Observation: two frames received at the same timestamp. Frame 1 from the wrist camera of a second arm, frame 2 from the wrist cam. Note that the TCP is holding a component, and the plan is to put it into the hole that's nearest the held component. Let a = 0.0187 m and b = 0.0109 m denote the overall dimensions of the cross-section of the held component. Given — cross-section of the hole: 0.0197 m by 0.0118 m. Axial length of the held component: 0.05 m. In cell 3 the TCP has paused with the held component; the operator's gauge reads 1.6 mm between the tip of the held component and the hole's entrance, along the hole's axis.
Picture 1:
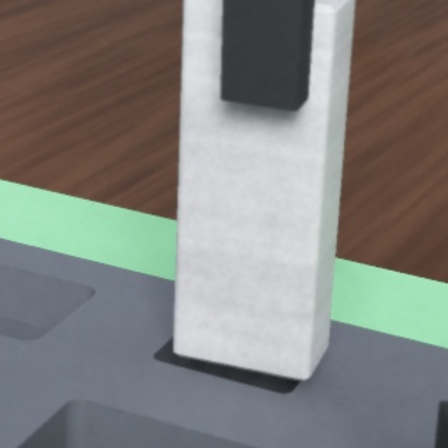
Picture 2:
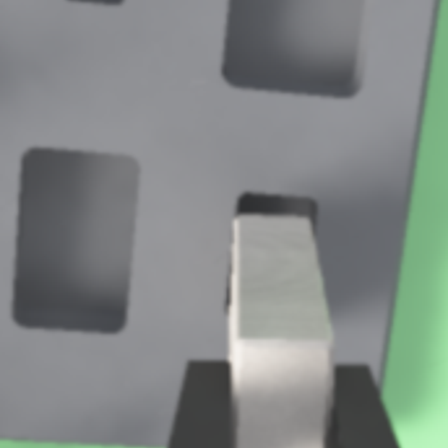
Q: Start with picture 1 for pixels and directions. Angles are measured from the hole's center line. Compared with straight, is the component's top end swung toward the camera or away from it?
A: The top end is swung toward the camera.

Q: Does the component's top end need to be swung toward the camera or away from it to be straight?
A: The top end needs to be swung away from the camera.

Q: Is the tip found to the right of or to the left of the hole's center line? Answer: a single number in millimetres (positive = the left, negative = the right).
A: -2.0

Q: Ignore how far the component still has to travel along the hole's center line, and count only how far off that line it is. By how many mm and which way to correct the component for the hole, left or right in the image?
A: 2.0 mm left

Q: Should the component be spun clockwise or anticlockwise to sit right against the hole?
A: clockwise

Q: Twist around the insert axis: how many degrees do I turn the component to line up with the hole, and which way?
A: 4°, clockwise

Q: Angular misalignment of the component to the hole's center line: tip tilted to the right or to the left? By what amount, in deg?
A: Right, 2°

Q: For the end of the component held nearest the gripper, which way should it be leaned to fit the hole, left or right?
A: right

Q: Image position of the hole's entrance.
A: (235, 358)

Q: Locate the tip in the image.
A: (251, 352)

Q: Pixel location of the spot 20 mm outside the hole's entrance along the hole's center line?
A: (248, 220)

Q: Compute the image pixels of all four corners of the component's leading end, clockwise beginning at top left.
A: (201, 324), (323, 348), (303, 381), (177, 355)

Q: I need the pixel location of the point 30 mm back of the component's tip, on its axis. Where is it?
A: (262, 140)

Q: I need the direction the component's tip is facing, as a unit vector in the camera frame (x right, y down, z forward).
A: [-0.04, 0.92, 0.40]

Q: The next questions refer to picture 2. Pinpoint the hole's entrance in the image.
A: (271, 258)

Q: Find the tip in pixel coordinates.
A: (269, 275)

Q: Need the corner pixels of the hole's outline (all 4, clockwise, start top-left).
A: (237, 191), (319, 198), (303, 323), (223, 317)

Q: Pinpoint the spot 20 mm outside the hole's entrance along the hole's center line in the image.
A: (282, 309)

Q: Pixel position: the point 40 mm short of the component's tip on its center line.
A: (278, 386)

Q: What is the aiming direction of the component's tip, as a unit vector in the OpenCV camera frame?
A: [-0.07, -0.26, 0.96]

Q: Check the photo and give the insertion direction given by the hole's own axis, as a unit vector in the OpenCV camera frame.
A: [-0.11, -0.29, 0.95]

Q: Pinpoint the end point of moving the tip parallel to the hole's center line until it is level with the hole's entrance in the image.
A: (269, 272)

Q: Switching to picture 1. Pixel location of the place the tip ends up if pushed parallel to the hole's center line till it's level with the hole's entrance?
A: (250, 362)

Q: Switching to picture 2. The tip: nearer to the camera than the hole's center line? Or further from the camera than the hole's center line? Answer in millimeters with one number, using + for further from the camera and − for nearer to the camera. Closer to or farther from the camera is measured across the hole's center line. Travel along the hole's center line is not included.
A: 2.0

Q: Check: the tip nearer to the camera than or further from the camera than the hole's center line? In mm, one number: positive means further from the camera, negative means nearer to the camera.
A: 2.0
